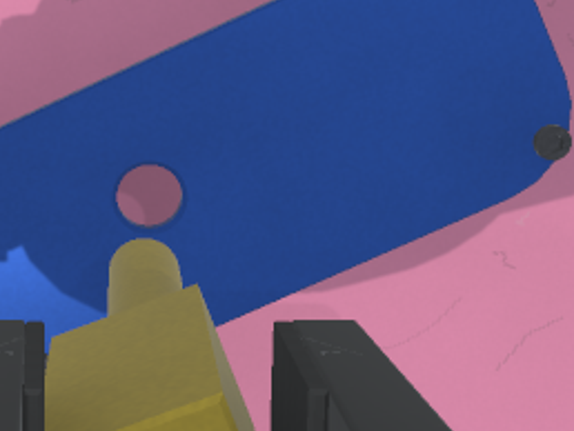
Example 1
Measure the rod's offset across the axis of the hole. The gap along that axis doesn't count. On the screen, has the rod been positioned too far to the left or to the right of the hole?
It has been positioned too far to the left.
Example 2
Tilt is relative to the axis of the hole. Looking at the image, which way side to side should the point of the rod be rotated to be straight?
Left
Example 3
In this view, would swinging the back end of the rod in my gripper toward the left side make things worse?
Yes
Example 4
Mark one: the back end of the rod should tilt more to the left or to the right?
right
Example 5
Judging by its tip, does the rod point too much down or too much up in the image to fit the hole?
down
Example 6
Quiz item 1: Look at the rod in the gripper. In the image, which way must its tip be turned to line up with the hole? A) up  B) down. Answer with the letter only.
A
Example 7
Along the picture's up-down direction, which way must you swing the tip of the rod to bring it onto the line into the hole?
Upward
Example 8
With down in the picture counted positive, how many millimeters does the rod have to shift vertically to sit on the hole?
-3.7 mm
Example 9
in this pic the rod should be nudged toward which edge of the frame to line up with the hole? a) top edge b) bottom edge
a
